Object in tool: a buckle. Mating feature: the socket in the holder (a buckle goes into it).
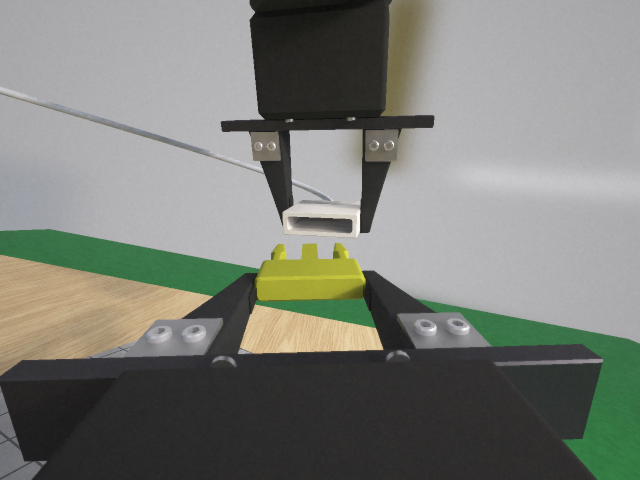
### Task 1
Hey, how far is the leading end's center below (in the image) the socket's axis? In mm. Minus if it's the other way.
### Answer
+8.1
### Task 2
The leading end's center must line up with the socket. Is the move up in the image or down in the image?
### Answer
up
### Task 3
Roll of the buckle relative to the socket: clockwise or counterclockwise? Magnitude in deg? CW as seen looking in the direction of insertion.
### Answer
0°
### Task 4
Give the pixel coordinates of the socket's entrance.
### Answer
[319, 224]
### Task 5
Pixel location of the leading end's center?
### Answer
[309, 249]
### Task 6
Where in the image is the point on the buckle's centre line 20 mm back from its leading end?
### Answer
[309, 263]
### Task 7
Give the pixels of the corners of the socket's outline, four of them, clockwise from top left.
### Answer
[286, 216], [352, 219], [352, 233], [287, 230]
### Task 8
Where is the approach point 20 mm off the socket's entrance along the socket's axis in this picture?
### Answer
[310, 233]
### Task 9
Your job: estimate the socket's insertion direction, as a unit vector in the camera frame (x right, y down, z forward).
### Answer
[0.21, -0.26, 0.94]
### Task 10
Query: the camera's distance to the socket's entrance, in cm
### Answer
17.8 cm
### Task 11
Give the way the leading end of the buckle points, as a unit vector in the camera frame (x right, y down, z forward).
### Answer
[-0.04, -0.25, 0.97]
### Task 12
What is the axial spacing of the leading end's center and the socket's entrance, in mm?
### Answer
21.6
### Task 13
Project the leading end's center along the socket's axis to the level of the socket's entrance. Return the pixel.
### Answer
[318, 238]
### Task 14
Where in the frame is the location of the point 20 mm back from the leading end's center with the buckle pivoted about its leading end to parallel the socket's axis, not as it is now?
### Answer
[299, 263]
